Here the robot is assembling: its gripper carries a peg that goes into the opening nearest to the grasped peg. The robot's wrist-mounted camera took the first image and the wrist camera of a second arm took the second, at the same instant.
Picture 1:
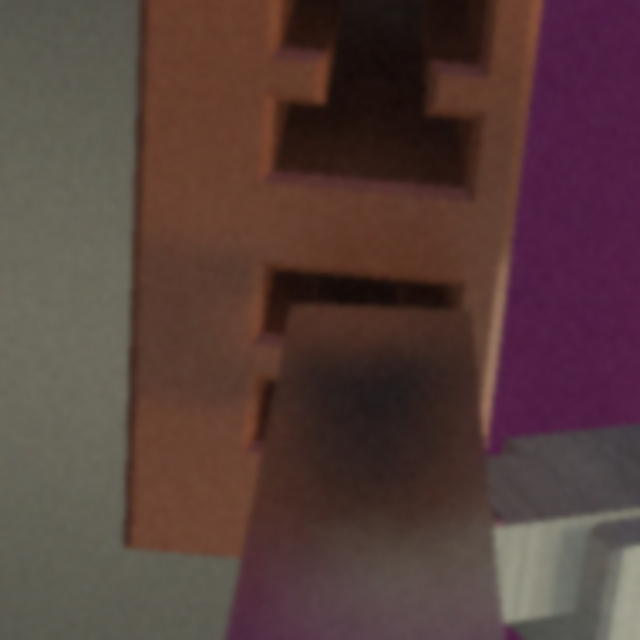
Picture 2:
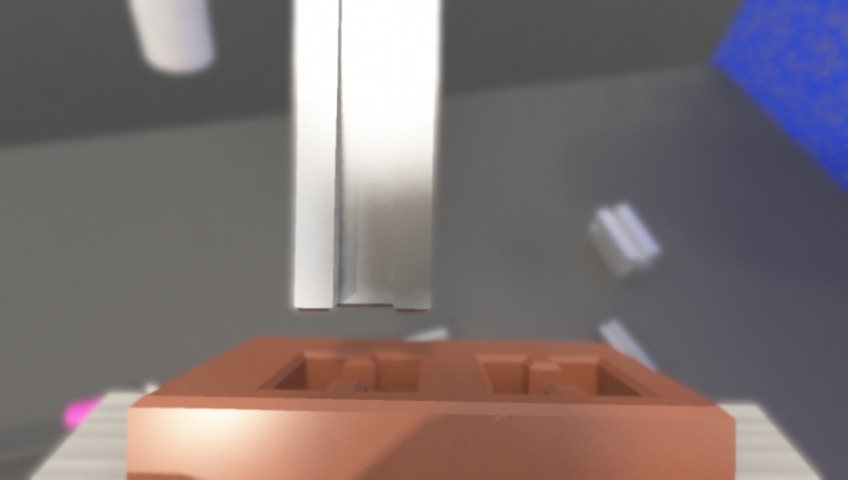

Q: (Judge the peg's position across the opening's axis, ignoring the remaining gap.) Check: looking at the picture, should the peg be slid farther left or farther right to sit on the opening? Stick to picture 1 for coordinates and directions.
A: Farther left
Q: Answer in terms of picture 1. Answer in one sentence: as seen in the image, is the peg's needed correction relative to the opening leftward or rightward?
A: Its needed correction is leftward.
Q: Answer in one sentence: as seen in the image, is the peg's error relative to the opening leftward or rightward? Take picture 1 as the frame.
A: Its error is rightward.
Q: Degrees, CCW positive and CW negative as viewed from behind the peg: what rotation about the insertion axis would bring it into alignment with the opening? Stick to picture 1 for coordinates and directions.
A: -3°
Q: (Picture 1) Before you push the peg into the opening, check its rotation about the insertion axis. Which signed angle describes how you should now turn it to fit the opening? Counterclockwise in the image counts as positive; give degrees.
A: -3°
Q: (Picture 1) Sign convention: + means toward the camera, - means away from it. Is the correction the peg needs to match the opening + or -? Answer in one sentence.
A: The correction is -.
